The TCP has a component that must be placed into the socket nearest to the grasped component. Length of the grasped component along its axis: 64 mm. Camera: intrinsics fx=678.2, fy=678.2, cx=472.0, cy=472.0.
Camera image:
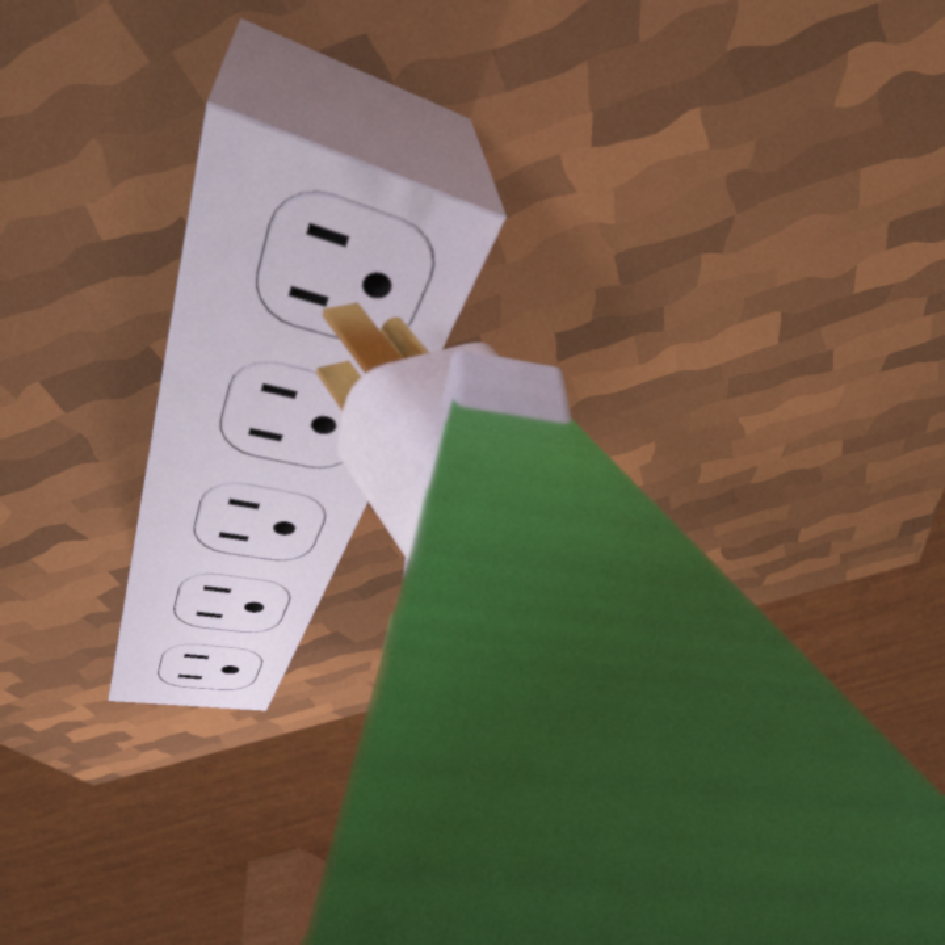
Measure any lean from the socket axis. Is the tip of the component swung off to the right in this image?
No.

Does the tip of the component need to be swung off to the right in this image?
Yes.

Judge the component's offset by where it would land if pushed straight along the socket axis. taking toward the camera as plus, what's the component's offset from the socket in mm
-4.5 mm

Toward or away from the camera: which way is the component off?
Away from the camera

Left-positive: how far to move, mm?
2.5 mm

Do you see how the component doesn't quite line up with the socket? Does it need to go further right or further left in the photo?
It needs to go further left.

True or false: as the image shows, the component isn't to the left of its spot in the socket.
True

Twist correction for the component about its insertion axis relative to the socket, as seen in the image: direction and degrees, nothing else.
clockwise 12°

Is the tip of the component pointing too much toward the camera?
Yes

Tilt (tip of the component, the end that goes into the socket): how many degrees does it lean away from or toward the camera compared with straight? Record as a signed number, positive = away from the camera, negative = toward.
-9°
